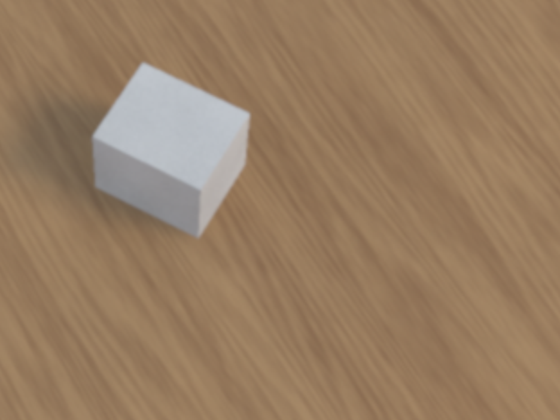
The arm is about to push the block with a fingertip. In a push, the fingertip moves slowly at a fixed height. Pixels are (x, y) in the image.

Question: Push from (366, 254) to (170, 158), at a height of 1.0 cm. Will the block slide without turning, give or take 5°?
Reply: Yes.
